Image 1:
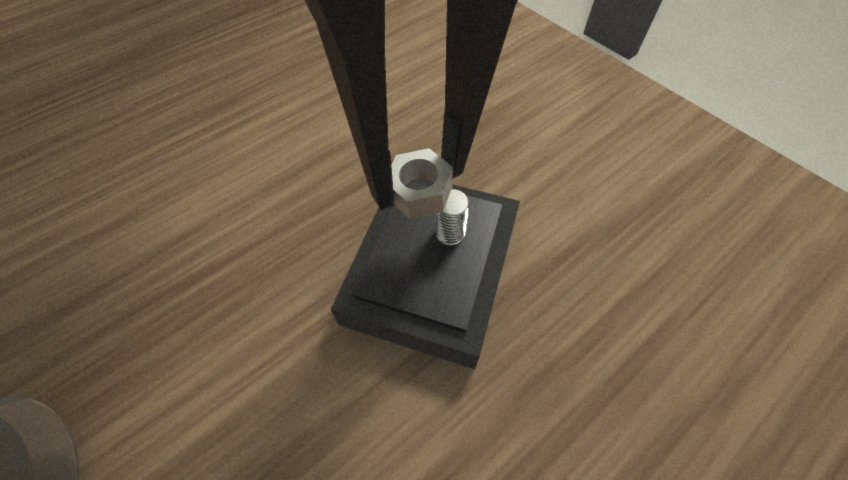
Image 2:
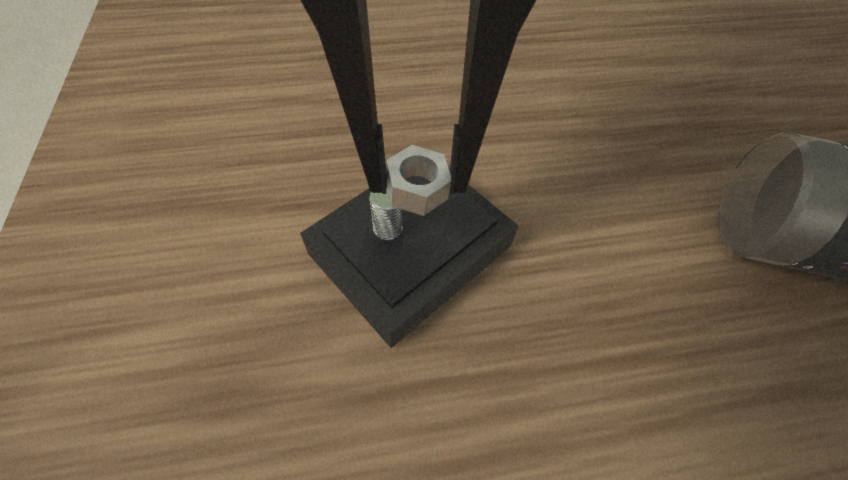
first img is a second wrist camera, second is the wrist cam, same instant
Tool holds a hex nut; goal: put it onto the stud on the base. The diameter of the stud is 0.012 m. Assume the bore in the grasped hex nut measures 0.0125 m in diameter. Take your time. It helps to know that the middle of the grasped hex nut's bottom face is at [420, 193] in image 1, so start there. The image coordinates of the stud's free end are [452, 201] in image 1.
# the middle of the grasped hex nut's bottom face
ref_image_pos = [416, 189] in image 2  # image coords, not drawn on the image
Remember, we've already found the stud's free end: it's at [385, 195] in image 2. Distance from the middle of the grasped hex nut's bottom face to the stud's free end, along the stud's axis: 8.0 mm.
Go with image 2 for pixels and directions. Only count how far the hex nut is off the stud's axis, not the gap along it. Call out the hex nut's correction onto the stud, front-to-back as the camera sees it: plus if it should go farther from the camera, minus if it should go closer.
+4 mm

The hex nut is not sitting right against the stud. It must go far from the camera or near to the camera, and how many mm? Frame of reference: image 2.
Far from the camera, by 4 mm.

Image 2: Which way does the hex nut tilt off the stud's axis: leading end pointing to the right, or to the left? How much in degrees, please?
left, 3.2 degrees

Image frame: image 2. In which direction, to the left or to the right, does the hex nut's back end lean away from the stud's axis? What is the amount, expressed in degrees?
right, 3.2 degrees
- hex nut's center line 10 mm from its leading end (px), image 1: [418, 174]
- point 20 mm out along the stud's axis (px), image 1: [455, 163]
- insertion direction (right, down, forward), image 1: [0.02, 0.52, 0.85]
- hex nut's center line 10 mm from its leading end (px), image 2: [419, 170]
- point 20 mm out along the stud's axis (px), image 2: [383, 156]
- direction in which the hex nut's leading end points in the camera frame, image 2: [-0.08, 0.53, 0.84]
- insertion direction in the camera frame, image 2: [-0.03, 0.53, 0.85]
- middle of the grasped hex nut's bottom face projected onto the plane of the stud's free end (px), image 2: [415, 204]
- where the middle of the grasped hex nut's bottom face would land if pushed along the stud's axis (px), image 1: [421, 206]

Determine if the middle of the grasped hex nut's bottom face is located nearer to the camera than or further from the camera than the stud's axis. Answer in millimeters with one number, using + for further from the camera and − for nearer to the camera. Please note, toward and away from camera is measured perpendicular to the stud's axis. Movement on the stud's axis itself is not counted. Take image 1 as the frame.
-3

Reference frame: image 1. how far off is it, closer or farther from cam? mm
closer, 3 mm

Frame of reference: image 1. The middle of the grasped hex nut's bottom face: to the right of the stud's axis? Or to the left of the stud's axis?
left

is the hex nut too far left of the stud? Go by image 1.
yes
